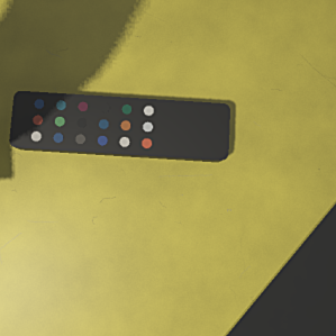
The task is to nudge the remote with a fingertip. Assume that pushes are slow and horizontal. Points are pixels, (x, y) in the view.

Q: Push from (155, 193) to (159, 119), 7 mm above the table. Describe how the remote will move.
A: It slides, and turns counterclockwise by about 25° (seen from above).

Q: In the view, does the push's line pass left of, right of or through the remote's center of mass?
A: Right of it

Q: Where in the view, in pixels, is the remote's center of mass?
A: (120, 127)

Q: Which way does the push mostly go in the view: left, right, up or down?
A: up
